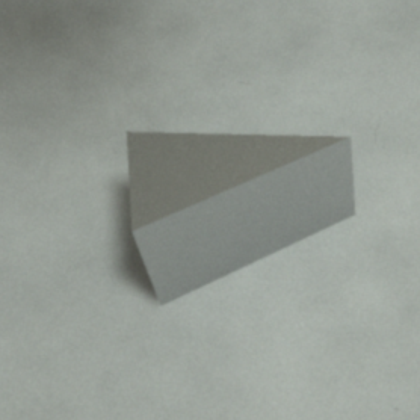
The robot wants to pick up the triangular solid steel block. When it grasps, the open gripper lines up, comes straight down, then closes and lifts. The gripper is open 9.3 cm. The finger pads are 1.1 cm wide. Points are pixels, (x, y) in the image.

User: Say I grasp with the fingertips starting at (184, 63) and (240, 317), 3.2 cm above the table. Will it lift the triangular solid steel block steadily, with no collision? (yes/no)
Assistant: yes
